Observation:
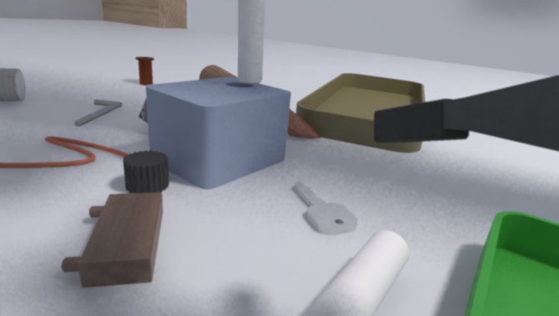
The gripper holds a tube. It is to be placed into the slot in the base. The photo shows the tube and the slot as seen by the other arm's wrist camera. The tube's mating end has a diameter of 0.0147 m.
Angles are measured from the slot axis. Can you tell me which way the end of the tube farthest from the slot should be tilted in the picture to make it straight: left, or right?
Right
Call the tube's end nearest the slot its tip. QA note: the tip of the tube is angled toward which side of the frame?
Right
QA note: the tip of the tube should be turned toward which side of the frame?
Left
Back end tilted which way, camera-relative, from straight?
Toward the camera.
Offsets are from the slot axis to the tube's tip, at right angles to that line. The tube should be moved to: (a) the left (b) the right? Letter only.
a
